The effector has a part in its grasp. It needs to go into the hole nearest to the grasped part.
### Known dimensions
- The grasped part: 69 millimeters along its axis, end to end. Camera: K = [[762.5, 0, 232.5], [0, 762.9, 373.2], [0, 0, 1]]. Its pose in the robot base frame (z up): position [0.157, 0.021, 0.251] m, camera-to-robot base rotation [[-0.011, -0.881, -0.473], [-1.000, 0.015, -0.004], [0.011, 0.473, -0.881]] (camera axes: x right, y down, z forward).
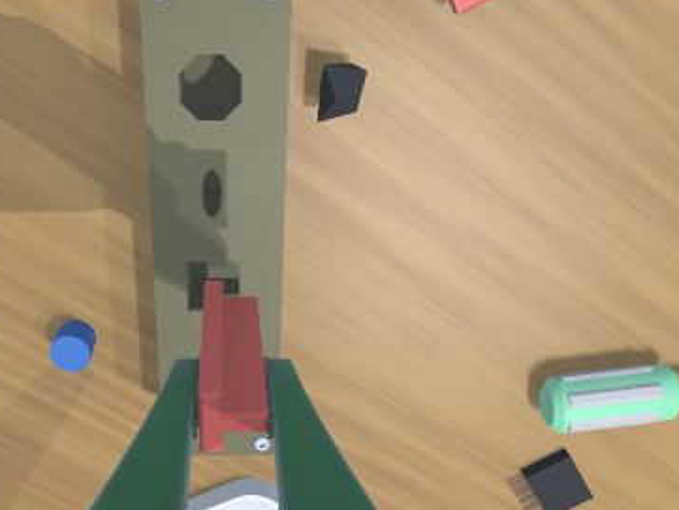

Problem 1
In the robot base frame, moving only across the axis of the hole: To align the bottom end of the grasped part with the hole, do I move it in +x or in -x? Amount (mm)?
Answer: -x, 1.9 mm
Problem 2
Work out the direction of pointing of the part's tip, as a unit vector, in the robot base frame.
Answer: [0.00, 0.00, -1.00]
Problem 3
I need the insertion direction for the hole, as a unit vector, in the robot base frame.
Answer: [0.00, 0.00, -1.00]
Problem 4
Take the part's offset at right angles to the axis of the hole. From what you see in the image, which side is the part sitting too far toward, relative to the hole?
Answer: The right
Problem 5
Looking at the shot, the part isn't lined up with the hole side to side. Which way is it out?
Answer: Right
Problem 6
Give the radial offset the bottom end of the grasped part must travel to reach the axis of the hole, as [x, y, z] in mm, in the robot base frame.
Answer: [-1.9, 5.6, 0.0]
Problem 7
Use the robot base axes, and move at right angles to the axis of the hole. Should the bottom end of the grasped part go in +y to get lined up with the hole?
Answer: Yes
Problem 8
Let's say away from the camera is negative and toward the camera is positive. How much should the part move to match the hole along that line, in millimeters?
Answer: -2.0 mm
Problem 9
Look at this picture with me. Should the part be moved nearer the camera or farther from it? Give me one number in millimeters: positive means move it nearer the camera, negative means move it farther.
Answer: -2.0 mm
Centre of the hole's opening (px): (213, 287)
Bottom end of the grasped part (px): (231, 302)
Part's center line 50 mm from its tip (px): (232, 384)
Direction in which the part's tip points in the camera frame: [-0.01, -0.47, 0.88]
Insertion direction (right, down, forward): [-0.01, -0.47, 0.88]
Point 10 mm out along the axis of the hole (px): (212, 299)
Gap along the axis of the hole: 17.6 mm
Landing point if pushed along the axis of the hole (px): (230, 281)
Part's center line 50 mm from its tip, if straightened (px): (232, 384)
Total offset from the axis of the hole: 5.9 mm
